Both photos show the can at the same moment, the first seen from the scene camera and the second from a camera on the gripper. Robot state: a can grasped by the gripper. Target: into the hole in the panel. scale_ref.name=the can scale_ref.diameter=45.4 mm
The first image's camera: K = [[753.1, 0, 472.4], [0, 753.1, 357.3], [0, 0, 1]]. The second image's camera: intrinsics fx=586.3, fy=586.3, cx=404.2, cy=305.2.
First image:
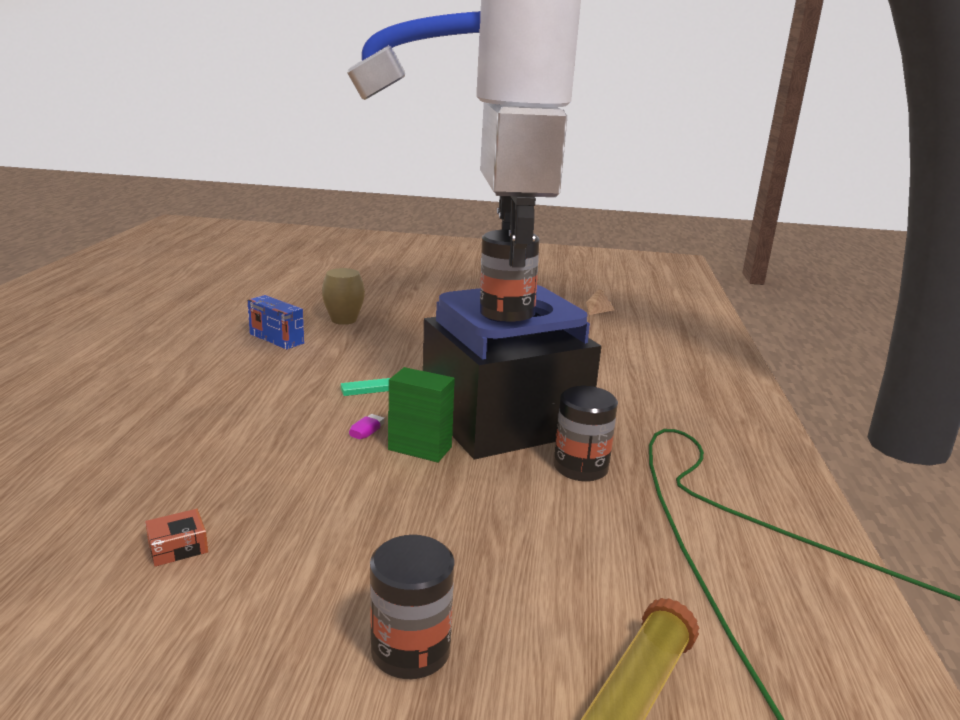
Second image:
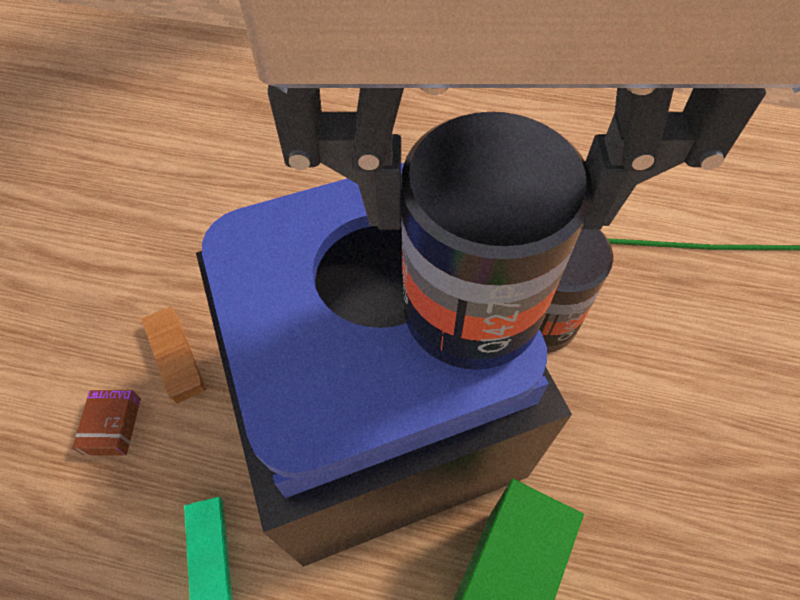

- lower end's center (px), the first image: (507, 314)
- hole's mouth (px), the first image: (524, 307)
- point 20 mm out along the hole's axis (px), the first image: (526, 284)
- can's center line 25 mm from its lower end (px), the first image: (508, 284)
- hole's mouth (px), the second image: (381, 267)
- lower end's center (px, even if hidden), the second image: (471, 308)
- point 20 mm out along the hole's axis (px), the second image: (379, 232)
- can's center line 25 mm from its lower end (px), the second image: (479, 267)
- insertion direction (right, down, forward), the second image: [0.00, 0.51, 0.86]
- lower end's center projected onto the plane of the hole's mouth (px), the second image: (470, 315)
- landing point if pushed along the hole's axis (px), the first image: (507, 319)
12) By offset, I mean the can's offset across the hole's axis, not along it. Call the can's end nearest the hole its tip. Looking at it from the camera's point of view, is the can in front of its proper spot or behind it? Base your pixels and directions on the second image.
front
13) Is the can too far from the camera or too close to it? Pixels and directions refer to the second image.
Too close to the camera, by 18 mm.
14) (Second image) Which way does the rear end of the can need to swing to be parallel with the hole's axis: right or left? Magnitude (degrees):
0°
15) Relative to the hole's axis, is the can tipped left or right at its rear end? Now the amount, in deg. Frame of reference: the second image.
0°
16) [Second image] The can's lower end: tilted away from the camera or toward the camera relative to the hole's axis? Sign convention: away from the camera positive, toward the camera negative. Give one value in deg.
1
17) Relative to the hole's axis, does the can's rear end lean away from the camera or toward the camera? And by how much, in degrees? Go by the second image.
toward, 1°
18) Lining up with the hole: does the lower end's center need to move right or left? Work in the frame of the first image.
right
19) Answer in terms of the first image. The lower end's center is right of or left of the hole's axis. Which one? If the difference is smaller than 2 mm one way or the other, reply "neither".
left
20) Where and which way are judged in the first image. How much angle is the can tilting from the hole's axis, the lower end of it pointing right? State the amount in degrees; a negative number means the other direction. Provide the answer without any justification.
1
